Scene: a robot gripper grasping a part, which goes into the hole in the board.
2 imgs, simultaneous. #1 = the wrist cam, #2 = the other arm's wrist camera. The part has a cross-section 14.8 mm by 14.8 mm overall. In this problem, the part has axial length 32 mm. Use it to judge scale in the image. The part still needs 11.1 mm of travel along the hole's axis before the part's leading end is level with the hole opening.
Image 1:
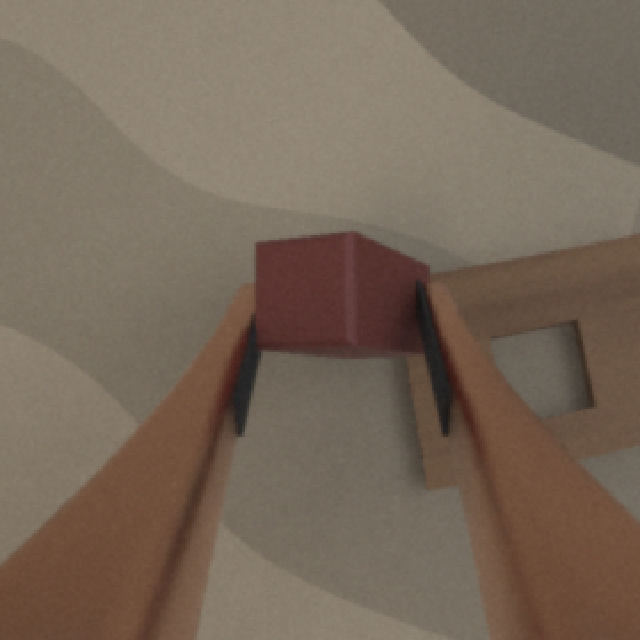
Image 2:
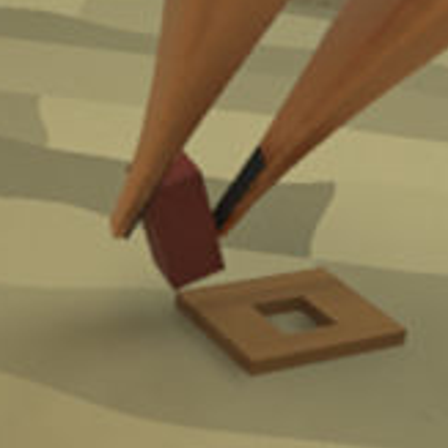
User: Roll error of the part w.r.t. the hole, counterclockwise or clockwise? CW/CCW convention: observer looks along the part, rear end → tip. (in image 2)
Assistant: clockwise
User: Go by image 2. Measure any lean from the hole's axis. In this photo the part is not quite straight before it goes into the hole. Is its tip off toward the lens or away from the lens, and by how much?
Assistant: Away from the lens, 13°
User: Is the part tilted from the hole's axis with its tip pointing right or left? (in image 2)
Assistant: right
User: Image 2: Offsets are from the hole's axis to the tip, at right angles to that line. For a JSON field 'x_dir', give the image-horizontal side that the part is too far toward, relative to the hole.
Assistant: left
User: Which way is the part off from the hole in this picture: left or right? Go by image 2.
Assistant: left
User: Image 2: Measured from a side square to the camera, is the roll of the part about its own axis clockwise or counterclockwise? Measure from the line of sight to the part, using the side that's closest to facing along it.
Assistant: counterclockwise
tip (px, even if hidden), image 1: [391, 313]
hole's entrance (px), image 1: [543, 372]
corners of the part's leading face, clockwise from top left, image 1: [355, 279], [426, 272], [429, 349], [356, 353]
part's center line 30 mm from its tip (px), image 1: [306, 293]
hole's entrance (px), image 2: [293, 314]
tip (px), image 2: [189, 268]
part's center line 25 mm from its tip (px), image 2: [168, 189]
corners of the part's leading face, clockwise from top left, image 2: [158, 265], [202, 246], [221, 271], [176, 290]
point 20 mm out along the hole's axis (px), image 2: [305, 246]
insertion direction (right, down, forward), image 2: [-0.08, 0.85, 0.52]
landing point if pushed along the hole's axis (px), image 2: [185, 305]
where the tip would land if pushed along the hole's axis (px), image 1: [391, 323]
